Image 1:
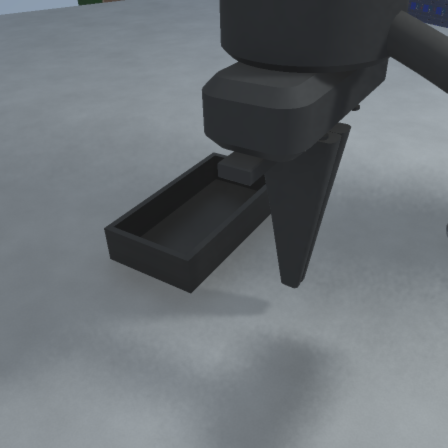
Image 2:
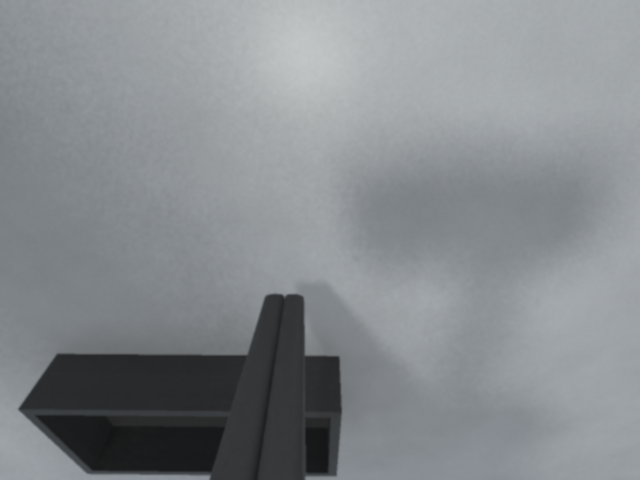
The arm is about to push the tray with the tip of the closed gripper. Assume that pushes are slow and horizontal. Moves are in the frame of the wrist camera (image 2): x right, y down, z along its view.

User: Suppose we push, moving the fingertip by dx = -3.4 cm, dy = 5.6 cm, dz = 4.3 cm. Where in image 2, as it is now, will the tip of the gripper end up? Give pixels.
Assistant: (211, 420)

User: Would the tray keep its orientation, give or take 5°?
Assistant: Yes

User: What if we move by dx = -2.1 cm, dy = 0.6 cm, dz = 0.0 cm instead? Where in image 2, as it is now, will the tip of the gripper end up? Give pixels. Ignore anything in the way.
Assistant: (209, 324)

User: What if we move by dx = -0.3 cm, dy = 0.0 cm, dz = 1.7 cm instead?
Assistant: (280, 293)

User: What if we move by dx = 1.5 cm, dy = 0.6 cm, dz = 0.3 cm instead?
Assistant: (339, 323)

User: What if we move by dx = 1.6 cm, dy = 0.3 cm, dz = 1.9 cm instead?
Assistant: (339, 302)
